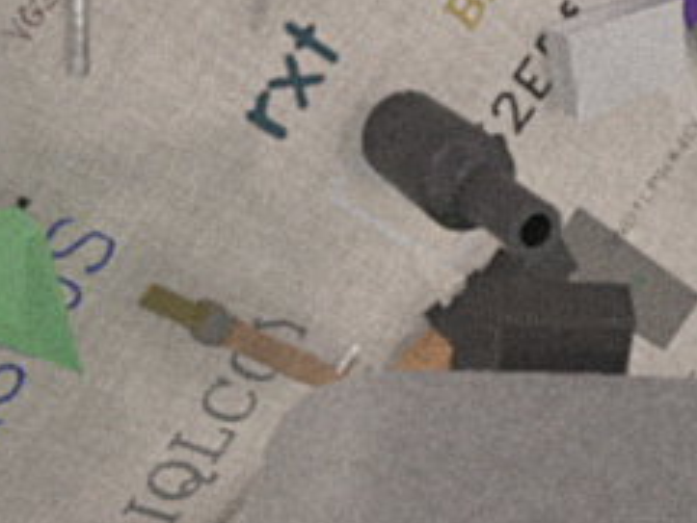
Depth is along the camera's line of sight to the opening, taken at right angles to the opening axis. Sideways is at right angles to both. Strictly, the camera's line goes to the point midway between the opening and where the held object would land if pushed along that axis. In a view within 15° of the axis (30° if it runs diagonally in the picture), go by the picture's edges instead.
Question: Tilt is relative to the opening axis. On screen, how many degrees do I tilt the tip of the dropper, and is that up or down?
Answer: 5°, down
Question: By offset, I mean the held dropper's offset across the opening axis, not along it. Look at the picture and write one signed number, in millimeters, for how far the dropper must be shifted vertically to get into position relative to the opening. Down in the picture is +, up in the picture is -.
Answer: -18.8 mm
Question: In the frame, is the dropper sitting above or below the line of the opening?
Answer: Below
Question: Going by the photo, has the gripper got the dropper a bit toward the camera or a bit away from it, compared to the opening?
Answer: A bit toward the camera, 24.2 mm.
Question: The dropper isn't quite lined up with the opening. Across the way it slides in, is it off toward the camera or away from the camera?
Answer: toward
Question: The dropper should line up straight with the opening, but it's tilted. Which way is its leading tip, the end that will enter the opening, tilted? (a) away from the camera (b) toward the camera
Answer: b
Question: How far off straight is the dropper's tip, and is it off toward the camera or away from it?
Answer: 5°, toward the camera
